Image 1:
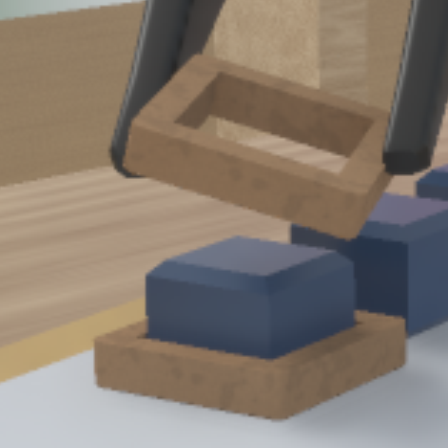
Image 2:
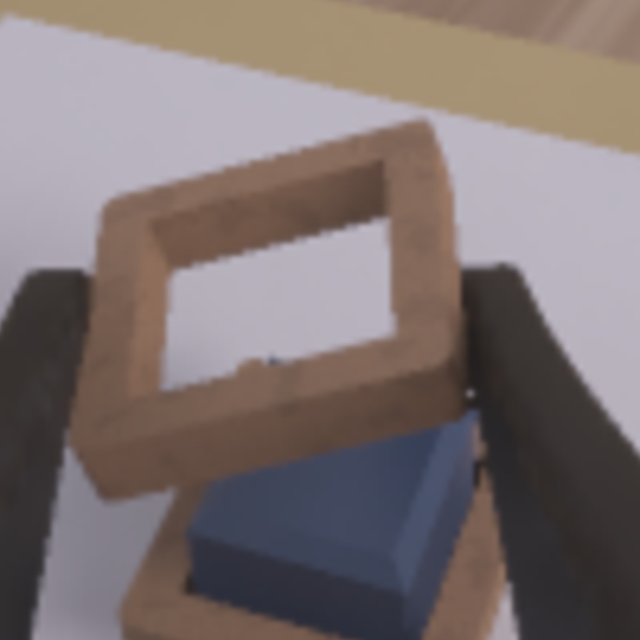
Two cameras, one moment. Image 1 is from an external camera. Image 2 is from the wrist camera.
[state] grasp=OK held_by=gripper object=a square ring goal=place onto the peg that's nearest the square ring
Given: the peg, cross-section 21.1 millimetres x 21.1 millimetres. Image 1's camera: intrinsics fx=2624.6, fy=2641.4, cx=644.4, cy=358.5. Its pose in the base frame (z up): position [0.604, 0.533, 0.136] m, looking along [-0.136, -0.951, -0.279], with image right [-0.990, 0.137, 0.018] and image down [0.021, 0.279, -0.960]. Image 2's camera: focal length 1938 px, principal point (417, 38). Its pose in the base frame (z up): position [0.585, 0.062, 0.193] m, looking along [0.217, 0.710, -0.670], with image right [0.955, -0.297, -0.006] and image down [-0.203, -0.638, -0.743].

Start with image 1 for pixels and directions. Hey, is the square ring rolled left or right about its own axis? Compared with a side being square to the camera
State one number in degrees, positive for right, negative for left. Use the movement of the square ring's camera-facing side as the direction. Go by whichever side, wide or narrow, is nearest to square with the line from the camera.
-10

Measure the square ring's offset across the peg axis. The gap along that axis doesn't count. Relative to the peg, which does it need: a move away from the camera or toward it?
away

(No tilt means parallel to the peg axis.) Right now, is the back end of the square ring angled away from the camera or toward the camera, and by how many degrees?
Toward the camera, 11 degrees

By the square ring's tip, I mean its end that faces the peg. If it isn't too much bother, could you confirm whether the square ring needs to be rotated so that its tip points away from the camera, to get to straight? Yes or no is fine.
No

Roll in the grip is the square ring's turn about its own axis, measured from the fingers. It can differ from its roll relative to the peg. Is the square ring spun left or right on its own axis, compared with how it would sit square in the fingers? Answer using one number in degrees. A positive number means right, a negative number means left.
-1

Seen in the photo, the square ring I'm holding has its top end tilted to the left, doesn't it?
No

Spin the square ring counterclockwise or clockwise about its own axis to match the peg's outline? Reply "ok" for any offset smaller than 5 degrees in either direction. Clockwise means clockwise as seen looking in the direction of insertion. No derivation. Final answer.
Clockwise

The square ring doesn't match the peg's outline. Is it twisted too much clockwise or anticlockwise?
anticlockwise
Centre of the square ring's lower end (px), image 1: (267, 166)
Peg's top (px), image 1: (250, 255)
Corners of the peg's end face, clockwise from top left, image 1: (164, 260), (236, 235), (334, 250), (264, 276)
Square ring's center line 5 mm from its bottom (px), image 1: (274, 133)
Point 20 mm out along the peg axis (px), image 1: (247, 115)
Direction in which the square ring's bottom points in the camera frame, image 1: [-0.27, 0.87, 0.41]
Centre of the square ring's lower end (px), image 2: (286, 328)
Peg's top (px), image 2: (334, 455)
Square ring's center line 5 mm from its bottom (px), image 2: (268, 288)
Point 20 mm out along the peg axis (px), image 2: (326, 316)
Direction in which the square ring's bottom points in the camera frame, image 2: [0.28, 0.78, 0.56]
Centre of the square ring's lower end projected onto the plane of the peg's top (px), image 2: (293, 422)
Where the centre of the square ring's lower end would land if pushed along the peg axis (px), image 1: (269, 263)

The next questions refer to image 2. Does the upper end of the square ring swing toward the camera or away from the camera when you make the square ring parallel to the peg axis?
Toward

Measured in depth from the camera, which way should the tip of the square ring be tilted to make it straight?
Away from the camera

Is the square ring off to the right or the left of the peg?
It's off to the left.

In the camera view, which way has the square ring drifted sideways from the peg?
To the left
